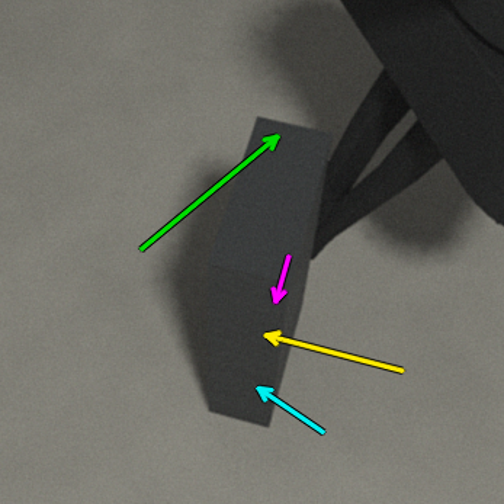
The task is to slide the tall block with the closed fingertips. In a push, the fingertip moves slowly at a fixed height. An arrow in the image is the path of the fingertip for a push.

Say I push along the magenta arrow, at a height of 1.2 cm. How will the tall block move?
It slides along with almost no turn.
